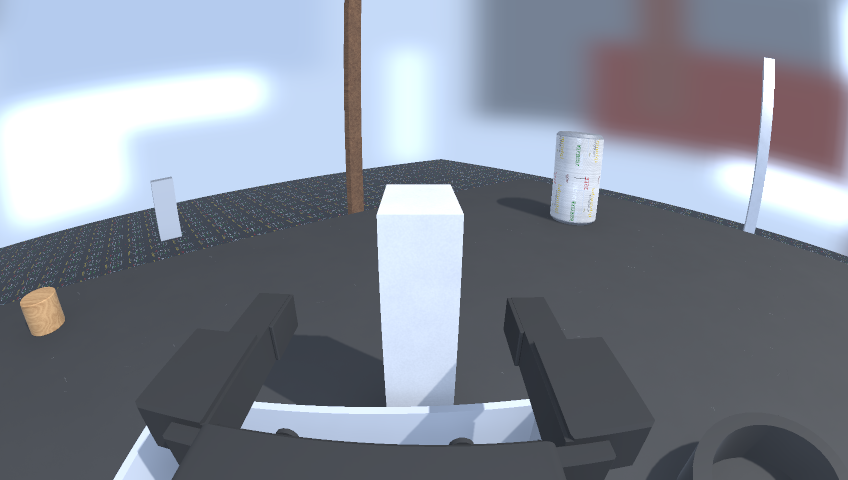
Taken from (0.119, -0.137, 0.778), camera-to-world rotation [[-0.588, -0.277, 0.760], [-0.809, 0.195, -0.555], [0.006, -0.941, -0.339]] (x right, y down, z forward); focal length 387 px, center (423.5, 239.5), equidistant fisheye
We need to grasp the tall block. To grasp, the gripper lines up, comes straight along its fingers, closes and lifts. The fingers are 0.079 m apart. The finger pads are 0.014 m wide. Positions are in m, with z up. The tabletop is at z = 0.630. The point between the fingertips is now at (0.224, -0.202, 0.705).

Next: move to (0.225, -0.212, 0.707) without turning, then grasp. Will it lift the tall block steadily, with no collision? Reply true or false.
true

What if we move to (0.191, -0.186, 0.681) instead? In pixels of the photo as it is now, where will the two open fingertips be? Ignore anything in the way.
(296, 423) and (534, 427)

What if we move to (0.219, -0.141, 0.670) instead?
(176, 428) and (376, 458)

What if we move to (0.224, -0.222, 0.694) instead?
(344, 318) and (534, 319)

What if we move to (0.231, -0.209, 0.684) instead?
(312, 340) and (498, 343)
